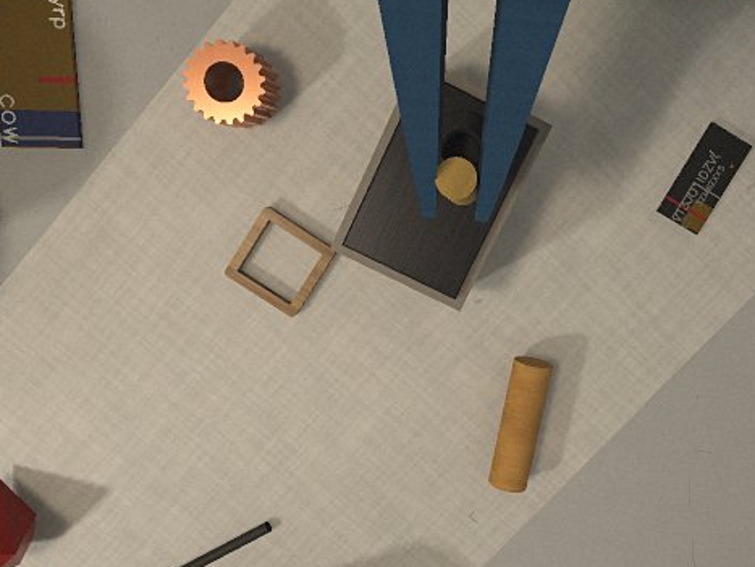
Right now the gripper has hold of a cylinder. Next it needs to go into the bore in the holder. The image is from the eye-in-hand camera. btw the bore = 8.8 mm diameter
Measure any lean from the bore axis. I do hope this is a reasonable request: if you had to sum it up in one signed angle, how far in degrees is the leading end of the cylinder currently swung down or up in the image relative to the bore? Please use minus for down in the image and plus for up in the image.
-4°
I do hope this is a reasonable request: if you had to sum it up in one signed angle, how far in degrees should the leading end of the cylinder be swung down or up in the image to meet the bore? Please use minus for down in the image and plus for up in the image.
+4°
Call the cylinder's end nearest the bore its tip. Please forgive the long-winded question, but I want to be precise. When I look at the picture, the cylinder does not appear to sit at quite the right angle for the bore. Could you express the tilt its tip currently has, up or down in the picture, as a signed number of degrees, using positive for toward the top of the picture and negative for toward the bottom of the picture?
-4°
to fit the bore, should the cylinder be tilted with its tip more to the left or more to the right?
left
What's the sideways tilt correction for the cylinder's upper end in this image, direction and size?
Right, 2°
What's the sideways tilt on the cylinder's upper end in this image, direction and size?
Left, 2°
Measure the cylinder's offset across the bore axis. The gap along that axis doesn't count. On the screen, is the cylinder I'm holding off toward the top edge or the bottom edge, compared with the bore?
bottom
